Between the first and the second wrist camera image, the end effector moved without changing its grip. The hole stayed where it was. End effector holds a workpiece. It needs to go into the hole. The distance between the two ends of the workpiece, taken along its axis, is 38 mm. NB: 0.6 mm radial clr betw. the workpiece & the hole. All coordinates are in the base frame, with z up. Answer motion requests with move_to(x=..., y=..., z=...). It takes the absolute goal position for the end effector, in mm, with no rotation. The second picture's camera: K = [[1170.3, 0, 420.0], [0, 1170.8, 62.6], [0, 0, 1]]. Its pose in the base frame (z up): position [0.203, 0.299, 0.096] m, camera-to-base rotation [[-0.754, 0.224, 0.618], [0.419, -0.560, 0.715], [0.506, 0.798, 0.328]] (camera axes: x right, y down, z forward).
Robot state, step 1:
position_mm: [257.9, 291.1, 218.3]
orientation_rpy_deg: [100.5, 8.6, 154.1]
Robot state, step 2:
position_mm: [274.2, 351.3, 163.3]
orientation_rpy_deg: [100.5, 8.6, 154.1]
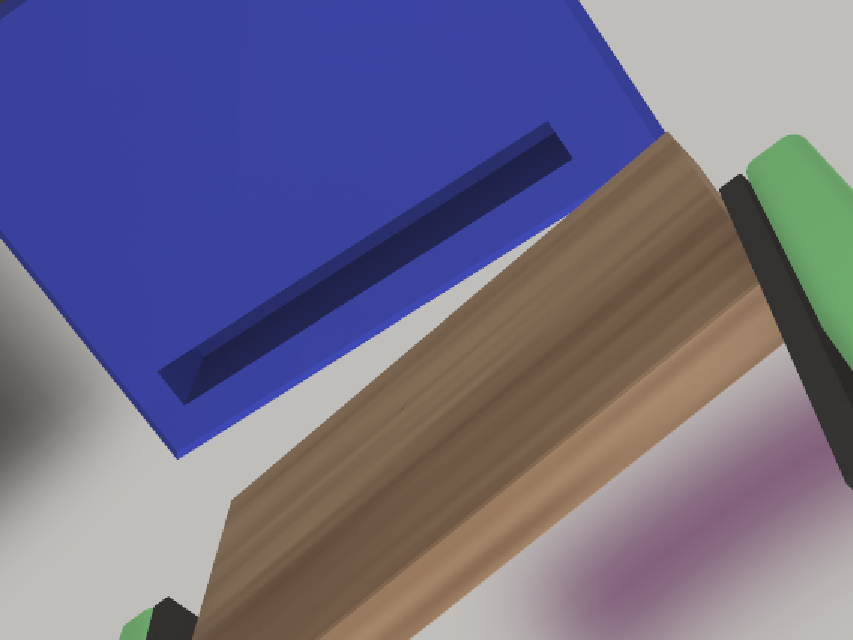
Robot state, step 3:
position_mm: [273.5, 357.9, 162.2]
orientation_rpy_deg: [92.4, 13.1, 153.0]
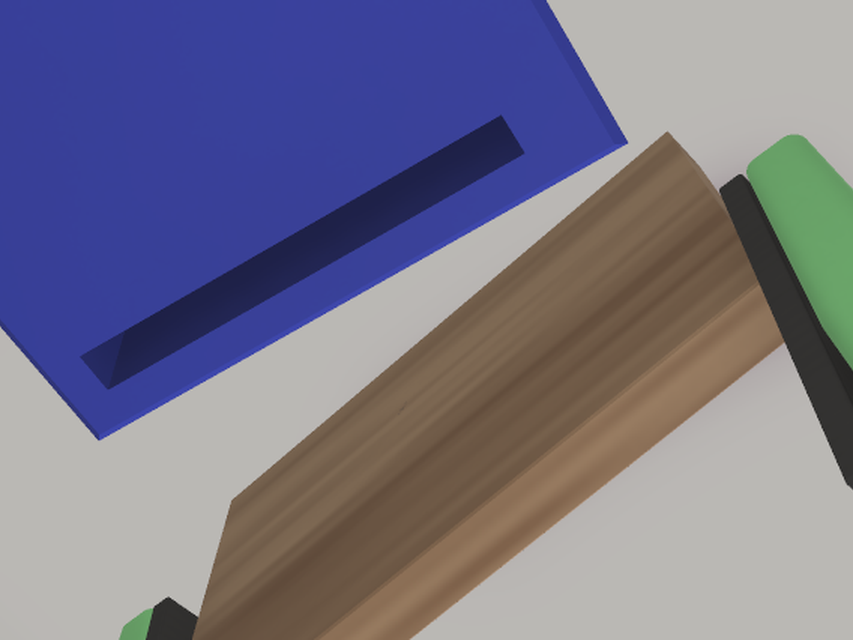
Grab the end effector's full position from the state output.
[273.5, 357.9, 162.2]

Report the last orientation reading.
[92.4, 13.1, 153.0]
